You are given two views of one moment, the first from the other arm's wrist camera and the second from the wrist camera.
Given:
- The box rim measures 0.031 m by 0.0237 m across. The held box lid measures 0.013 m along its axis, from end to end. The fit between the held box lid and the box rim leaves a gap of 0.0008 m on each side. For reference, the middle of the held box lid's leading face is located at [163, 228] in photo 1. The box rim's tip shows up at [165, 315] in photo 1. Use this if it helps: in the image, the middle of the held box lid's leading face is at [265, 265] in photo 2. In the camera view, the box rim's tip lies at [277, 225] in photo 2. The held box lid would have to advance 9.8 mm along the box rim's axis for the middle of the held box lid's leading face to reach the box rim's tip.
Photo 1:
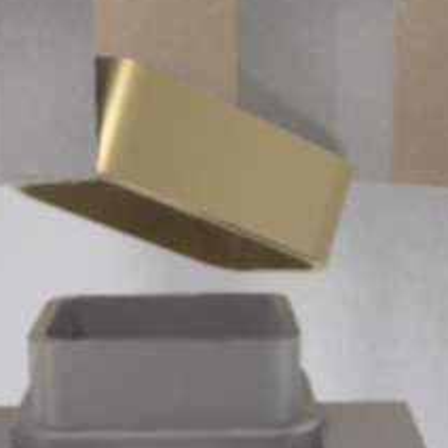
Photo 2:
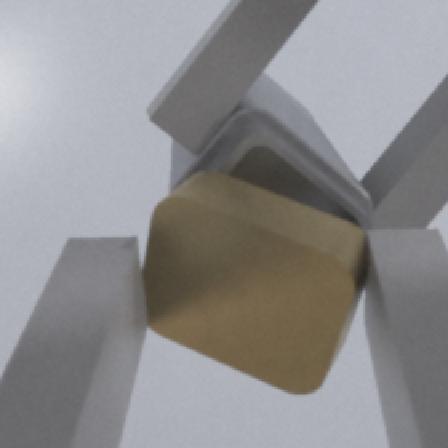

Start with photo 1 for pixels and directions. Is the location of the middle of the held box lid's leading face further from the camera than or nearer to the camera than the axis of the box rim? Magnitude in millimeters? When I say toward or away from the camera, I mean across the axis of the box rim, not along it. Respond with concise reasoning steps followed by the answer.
Photo 1: leading end at [163, 228], box rim at [165, 315]
Photo 2: leading end at [265, 265], box rim at [277, 225]
Let g be the gap along the axis, d the offset away from photo 1's camera, and s the offset to the right in photo 1
s ≈ 0.1 mm
In photo 1 it looks 10.7 mm out along the axis: 0.97 g + 0.25 d = 10.7
In photo 2 it looks -4.2 mm across the axis (right is positive): -0.83 d - 0.56 s = -4.2
Solving: g = 9.7 mm, d = 5.0 mm
Answer: 5.0 mm further

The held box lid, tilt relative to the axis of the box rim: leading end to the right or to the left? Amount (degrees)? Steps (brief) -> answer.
Leading end at [163, 228]
10 mm back along its center line: [186, 151]
If it were straight, that would be at [161, 145]
The difference has a component of 25.1 px to the right
At about 8.26 px/mm, that's 25.1 / 8.26 = 3.0 mm
Its rear end leans asin(3.0 / 10) = 17° that way, so its leading end points to the left
Answer: 17 degrees left

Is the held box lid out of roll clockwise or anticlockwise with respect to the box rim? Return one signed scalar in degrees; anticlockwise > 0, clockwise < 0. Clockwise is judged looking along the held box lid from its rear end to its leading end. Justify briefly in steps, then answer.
Across its leading end, its midline runs from [31, 176] to [280, 274]
Matched to the box rim, that would run from [24, 187] to [302, 269]
So it's rolled about 26° anticlockwise
Answer: 26

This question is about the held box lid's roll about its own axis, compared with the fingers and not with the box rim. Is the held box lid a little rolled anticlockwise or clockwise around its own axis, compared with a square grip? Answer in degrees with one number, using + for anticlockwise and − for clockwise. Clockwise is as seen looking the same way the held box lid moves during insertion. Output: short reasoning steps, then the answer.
Across its leading end, its midline runs from [31, 176] to [280, 274]
Square in the fingers, that would run from [50, 174] to [257, 272]
So it's rolled about 15° clockwise
Answer: -15

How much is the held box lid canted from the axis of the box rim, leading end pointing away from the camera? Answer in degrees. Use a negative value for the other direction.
-21

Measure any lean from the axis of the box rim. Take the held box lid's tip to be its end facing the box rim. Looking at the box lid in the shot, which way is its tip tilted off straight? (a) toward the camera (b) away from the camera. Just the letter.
a

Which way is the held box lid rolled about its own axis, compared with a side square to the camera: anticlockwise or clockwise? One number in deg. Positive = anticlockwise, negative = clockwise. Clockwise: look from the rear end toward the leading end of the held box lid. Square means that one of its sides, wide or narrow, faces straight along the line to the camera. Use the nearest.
24
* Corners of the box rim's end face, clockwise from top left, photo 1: [50, 295], [286, 291], [304, 340], [21, 344]
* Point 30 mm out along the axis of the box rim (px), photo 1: [158, 55]
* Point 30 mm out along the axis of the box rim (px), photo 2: [299, 292]
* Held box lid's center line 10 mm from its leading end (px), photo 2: [244, 291]
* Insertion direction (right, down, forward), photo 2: [-0.07, -0.36, 0.93]
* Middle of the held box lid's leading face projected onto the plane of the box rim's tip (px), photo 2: [260, 245]
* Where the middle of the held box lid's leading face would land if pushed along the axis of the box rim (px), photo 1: [165, 305]

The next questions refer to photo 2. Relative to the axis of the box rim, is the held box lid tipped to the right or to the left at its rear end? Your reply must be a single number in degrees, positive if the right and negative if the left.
-27
